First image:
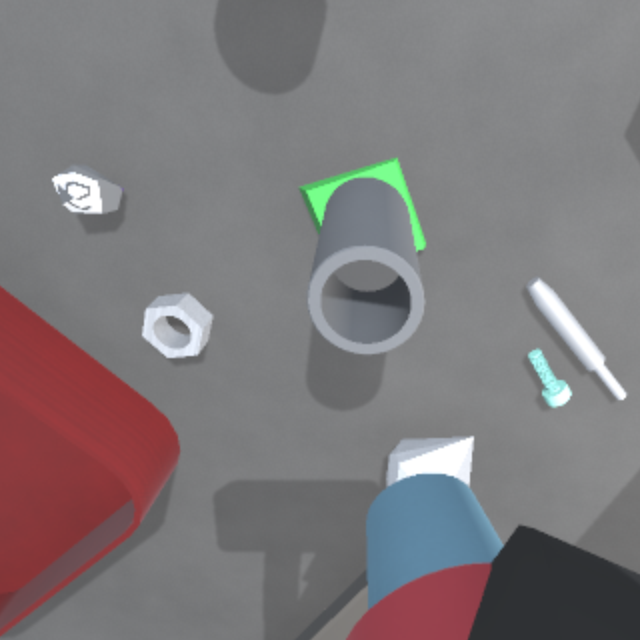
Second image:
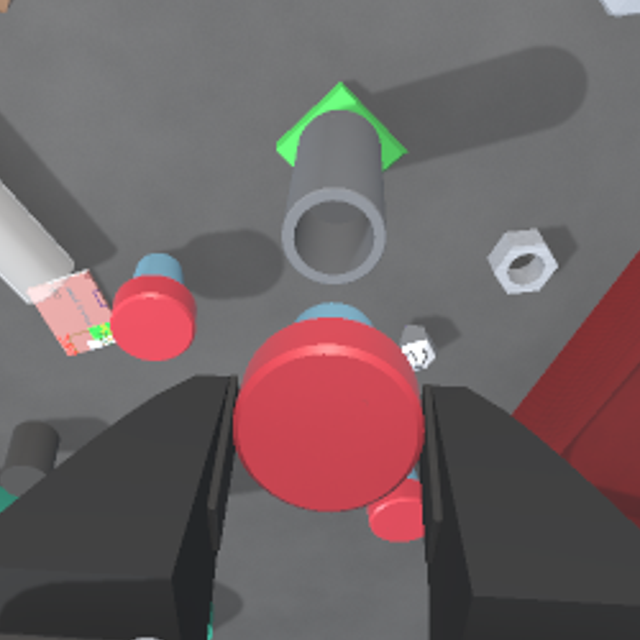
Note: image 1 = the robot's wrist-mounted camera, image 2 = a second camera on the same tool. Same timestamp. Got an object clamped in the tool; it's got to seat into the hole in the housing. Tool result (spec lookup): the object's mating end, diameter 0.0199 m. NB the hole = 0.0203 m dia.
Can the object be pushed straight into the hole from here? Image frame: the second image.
Not yet. Tilt the object's back end 8.4° further from the camera, pivoting on its tip. Shift the object 0.1 cm to the left and 1.0 cm further from the camera. Then slide it straight in.
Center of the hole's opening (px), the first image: [366, 303]
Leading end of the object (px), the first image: [422, 515]
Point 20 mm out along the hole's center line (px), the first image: [365, 342]
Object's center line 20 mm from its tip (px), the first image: [454, 630]
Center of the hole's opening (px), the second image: [333, 238]
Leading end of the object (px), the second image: [332, 345]
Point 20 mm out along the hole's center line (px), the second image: [331, 274]
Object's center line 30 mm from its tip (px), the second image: [327, 424]
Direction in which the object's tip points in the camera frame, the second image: [0.08, -0.44, 0.89]
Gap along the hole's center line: 6.7 cm
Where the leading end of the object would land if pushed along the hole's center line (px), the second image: [339, 202]
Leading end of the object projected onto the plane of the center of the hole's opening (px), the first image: [403, 323]
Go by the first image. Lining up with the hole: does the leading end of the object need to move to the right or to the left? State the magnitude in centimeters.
Left, 0.8 cm
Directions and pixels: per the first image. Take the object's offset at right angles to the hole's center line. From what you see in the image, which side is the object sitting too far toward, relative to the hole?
The right
